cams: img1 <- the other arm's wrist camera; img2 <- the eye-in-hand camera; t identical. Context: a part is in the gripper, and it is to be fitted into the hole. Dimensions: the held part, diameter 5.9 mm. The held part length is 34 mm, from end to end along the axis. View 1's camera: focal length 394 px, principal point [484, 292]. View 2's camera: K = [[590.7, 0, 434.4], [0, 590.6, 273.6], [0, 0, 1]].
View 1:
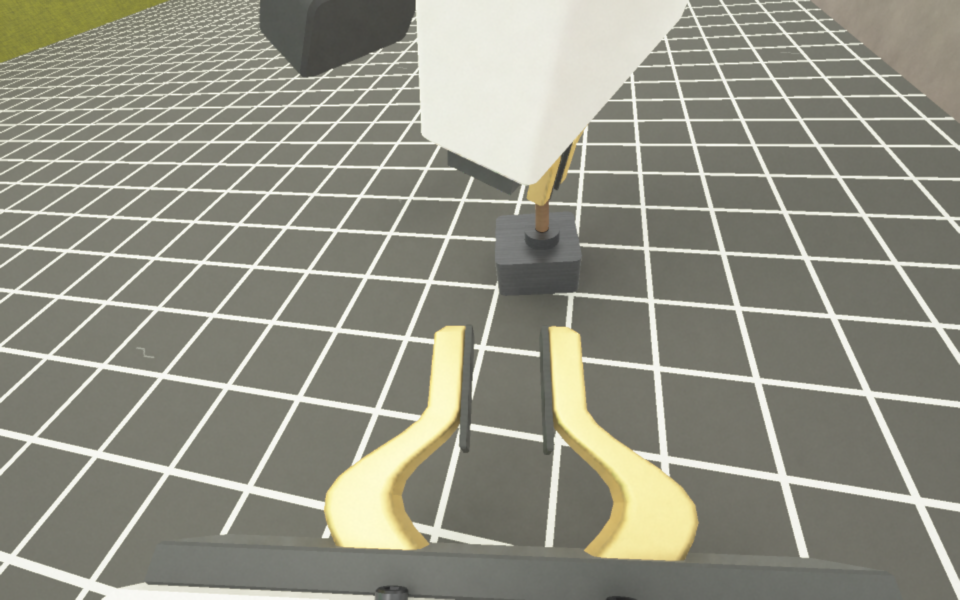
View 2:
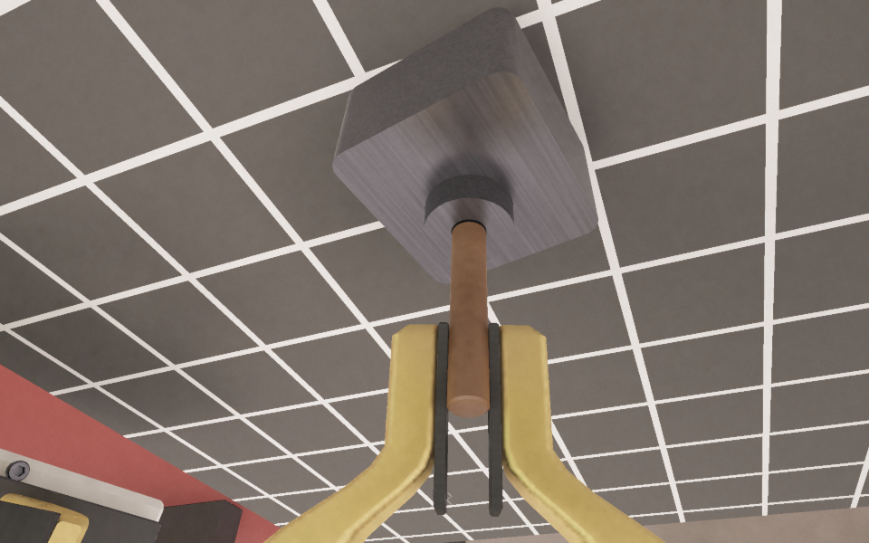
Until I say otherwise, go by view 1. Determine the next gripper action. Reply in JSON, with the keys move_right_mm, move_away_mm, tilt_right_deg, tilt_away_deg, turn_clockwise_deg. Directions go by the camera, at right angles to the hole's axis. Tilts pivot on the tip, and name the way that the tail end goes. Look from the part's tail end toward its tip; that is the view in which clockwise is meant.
{"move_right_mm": 0.0, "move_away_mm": 0.0, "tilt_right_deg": 0, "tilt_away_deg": 0, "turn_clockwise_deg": 0}
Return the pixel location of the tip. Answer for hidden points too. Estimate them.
[542, 228]
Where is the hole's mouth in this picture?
[542, 228]
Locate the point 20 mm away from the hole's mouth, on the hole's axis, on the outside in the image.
[542, 190]
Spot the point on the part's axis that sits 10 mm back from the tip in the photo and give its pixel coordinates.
[542, 209]
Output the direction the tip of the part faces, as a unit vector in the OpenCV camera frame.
[0.10, 0.67, 0.74]
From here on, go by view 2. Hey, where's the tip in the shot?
[468, 232]
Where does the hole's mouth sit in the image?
[468, 232]
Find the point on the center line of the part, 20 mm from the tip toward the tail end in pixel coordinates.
[468, 326]
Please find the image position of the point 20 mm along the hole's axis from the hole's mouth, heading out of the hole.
[468, 325]
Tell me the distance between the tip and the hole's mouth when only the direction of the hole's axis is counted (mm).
0.2 mm
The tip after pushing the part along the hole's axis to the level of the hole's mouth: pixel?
[468, 232]
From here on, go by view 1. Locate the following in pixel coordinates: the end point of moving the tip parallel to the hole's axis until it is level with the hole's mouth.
[542, 228]
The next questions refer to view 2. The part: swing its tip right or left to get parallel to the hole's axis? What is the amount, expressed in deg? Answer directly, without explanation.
0°
